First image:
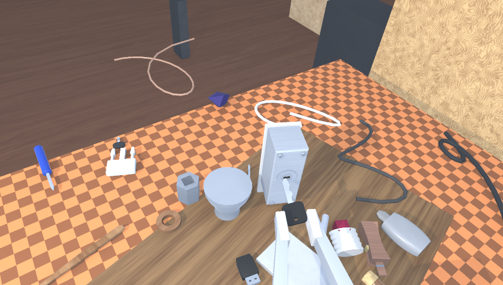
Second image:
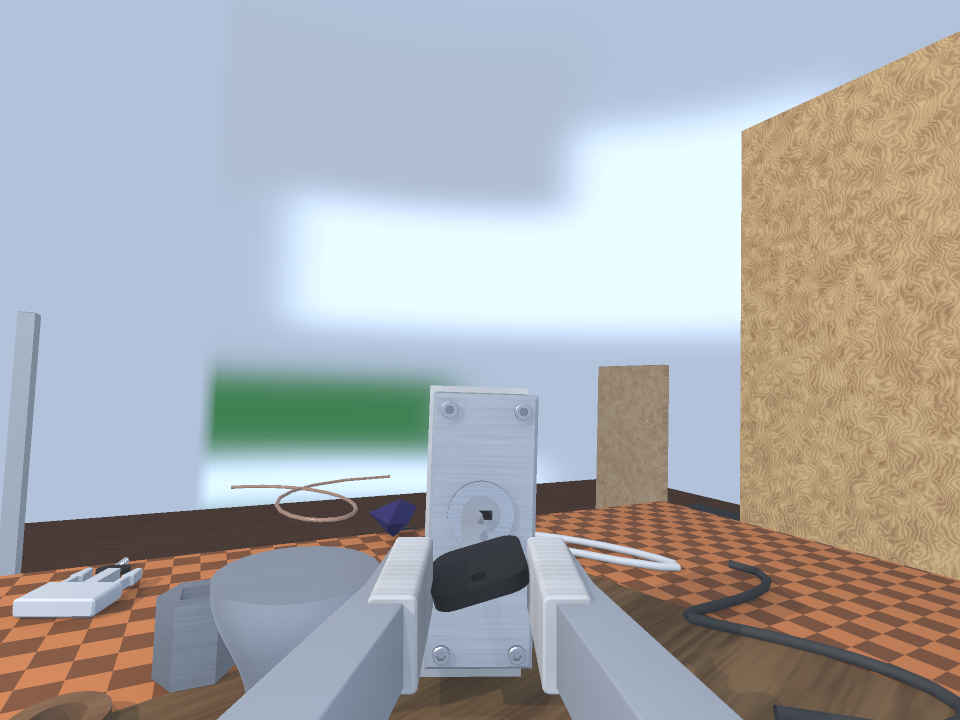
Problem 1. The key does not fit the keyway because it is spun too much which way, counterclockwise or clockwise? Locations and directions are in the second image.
counterclockwise
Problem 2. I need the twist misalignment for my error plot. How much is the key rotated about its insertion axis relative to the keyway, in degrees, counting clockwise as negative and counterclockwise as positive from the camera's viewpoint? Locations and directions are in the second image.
18°
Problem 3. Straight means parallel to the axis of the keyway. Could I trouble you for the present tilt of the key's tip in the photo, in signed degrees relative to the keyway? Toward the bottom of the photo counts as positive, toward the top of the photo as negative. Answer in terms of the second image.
-5°
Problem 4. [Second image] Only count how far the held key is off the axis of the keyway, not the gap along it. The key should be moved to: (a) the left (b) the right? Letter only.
b
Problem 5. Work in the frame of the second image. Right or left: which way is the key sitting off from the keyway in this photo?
left
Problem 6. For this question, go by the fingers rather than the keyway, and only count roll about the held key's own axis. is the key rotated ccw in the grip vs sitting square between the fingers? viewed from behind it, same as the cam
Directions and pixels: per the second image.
yes
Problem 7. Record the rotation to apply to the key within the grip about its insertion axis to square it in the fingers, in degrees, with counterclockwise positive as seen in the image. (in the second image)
-16°
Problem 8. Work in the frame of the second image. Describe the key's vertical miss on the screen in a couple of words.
Too far up
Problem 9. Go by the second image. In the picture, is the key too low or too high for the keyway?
It's too high in the picture.
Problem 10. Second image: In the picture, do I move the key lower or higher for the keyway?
Move it lower in the picture.
